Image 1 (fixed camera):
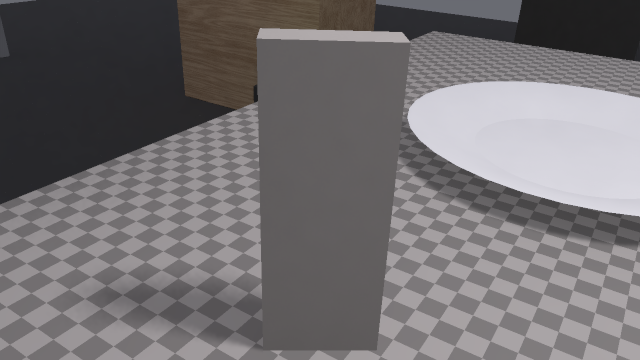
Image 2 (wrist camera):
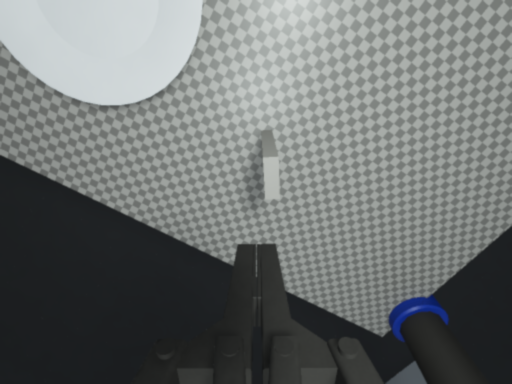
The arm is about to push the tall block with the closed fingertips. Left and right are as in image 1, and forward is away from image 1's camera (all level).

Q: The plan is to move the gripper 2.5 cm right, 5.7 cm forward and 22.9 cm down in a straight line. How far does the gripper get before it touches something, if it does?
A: All the way
